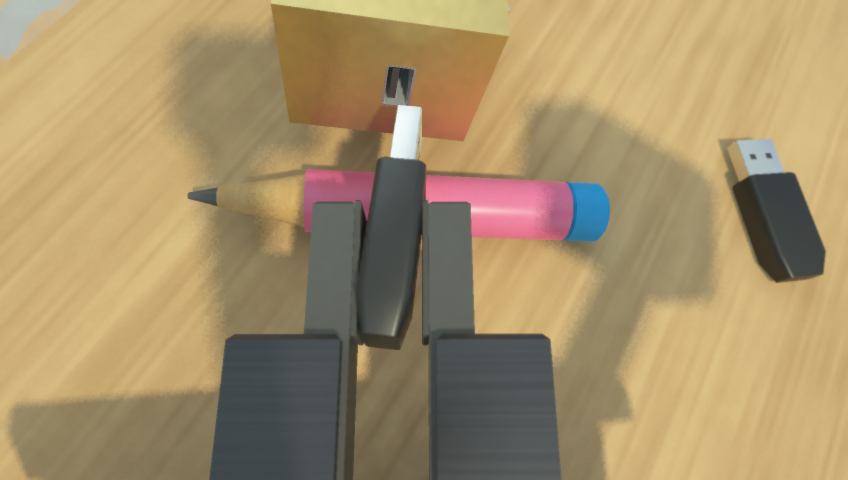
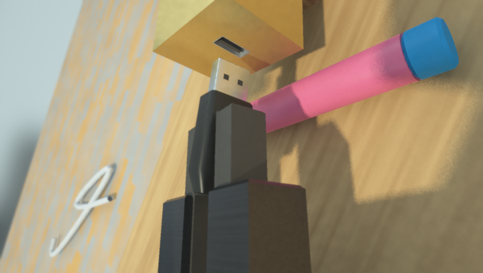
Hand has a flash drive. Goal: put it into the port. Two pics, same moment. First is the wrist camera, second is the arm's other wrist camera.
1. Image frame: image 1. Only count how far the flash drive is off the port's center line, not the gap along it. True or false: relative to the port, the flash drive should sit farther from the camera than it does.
True
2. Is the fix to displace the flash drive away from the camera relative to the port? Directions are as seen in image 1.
Yes
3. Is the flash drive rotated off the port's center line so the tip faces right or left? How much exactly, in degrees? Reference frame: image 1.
4 deg right
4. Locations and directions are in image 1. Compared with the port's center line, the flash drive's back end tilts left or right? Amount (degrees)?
4 deg left
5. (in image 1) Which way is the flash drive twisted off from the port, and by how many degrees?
Counterclockwise, 8°
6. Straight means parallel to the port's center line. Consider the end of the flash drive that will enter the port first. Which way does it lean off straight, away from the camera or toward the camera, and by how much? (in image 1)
Away from the camera, 2°
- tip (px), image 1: (410, 124)
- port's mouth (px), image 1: (398, 87)
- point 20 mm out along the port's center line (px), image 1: (392, 177)
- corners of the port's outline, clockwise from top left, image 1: (388, 66), (414, 69), (406, 106), (383, 103)
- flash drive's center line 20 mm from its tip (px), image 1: (397, 218)
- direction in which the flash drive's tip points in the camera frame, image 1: [0.10, -0.92, 0.39]
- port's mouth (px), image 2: (231, 47)
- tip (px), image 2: (231, 66)
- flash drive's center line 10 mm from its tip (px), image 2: (227, 94)
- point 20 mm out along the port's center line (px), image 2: (228, 100)
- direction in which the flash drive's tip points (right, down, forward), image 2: [0.12, -0.95, 0.27]
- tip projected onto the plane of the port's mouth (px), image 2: (233, 42)
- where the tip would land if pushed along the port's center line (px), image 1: (412, 83)
